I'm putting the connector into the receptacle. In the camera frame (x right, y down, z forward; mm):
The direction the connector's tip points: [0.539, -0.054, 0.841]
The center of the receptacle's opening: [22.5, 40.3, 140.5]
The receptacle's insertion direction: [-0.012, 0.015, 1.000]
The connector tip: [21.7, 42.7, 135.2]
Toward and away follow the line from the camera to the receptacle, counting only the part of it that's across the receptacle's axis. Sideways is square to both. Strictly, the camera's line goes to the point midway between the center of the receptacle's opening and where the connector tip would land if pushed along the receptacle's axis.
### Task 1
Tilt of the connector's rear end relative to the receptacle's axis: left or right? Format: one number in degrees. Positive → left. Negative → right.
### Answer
30
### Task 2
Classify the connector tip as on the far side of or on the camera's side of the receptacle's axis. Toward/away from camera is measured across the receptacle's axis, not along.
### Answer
far side
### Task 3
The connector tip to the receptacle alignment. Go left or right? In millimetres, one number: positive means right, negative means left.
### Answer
2.0
